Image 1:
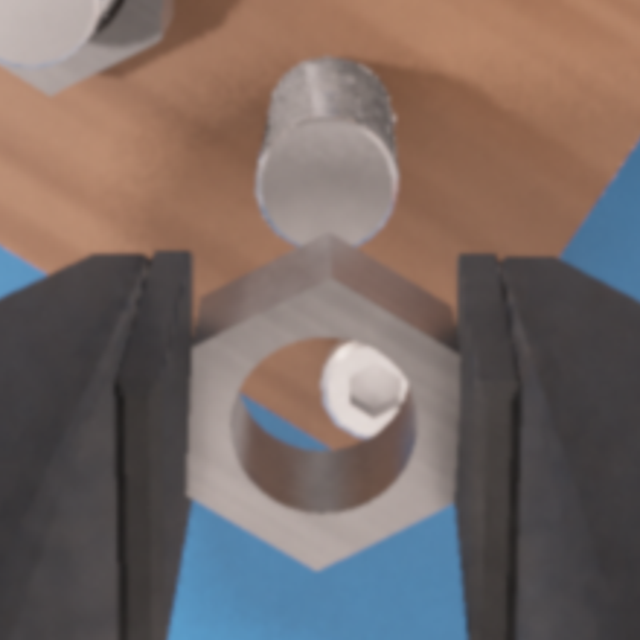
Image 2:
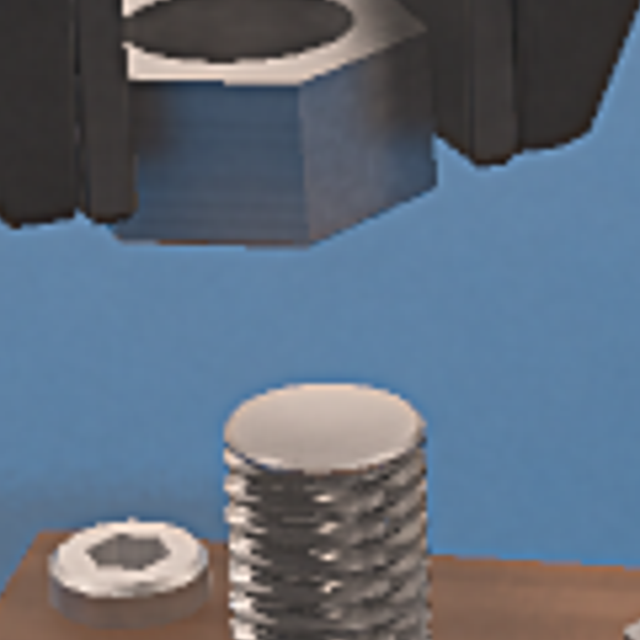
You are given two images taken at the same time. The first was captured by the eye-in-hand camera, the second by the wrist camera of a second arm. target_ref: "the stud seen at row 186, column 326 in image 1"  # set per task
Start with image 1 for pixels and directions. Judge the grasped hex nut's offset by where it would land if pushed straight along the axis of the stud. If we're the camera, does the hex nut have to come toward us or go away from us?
toward us
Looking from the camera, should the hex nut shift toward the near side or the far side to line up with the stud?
Near side
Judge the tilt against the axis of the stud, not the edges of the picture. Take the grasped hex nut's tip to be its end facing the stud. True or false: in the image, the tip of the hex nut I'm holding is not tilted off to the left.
False
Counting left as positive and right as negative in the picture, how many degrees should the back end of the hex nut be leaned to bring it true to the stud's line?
1.8°
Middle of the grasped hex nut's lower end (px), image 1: [322, 368]
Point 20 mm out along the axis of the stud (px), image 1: [318, 318]
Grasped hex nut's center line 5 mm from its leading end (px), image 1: [323, 410]
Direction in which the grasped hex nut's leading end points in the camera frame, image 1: [-0.03, -0.15, 0.99]
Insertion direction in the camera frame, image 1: [0.00, -0.13, 0.99]
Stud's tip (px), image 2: [324, 422]
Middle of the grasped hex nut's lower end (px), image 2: [251, 186]
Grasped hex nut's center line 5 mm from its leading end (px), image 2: [241, 67]
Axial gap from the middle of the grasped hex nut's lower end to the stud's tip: 7.1 mm
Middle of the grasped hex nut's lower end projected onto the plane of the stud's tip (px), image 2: [258, 349]
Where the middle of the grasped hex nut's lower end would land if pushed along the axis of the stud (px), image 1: [325, 318]
